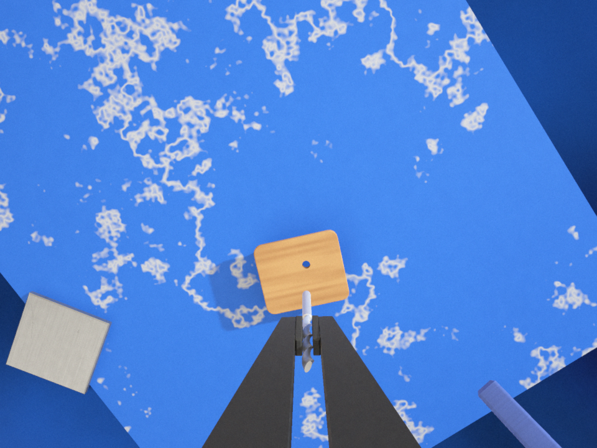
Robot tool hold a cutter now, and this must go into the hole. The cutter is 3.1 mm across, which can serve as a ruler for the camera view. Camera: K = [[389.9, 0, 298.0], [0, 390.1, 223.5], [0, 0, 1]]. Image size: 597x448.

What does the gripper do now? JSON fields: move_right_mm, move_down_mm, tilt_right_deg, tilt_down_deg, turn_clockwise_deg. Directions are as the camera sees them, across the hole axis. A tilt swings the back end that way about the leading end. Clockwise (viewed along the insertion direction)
{"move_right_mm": 0.2, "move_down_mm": -0.2, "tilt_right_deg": 0, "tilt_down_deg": 0, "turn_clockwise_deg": 0}
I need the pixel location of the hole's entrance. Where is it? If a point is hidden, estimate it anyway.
(306, 264)
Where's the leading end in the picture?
(306, 294)
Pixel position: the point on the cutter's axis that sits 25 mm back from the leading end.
(307, 318)
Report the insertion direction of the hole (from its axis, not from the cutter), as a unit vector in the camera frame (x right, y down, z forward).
[0.01, -0.12, 0.99]
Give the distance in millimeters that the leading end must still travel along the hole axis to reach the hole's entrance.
Hard to tell from nearly end-on: probably 40 to 61 mm. A look from the side would help.
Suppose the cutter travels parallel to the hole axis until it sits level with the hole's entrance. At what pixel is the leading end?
(305, 265)
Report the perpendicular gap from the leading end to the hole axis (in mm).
0 mm
